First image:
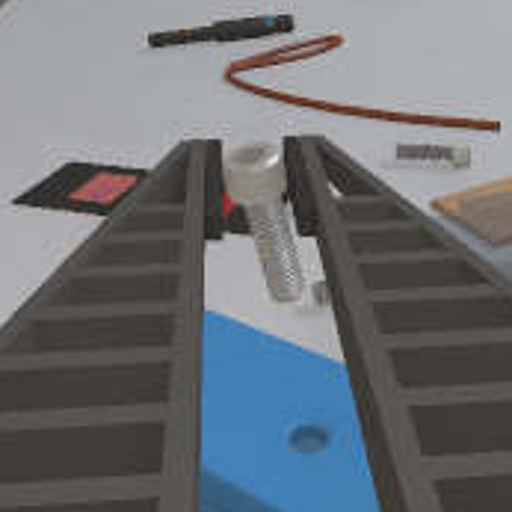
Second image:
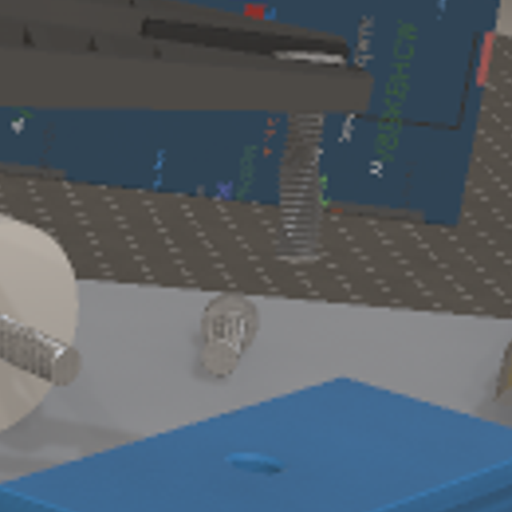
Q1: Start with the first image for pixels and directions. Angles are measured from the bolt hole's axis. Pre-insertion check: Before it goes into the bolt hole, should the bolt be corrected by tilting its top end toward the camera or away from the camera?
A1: Its top end should be tilted 6° away from the camera.
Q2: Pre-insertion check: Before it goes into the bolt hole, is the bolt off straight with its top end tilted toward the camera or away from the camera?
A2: Its top end is tilted 6° toward the camera.
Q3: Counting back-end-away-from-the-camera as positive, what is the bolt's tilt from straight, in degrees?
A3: -6 degrees
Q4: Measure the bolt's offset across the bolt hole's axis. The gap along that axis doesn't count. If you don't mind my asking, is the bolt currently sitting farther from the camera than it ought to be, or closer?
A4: farther
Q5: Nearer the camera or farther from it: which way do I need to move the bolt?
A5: Nearer the camera.
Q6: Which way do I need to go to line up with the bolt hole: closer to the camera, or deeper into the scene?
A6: Closer to the camera.
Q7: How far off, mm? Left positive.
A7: 1.5 mm
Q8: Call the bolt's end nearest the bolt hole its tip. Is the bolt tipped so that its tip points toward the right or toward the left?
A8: Its tip points toward the right.
